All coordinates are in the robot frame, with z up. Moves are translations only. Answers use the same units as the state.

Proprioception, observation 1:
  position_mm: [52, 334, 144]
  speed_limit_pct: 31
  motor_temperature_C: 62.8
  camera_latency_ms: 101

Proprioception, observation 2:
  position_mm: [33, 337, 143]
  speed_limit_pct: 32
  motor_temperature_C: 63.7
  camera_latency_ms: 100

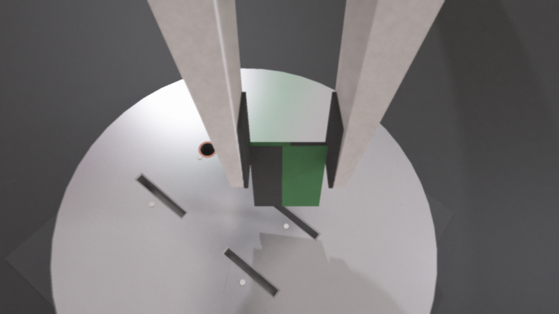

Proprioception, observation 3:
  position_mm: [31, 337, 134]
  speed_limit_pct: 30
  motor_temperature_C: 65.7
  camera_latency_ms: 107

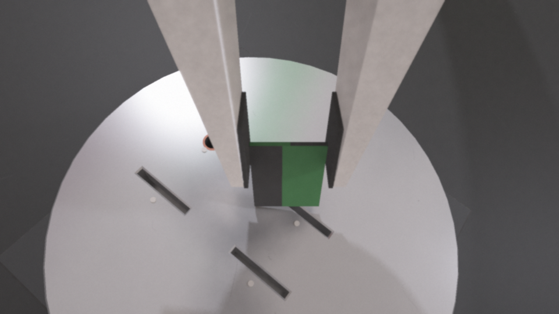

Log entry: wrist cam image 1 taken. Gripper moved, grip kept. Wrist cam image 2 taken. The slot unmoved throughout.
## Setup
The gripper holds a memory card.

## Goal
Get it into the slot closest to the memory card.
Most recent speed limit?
30%
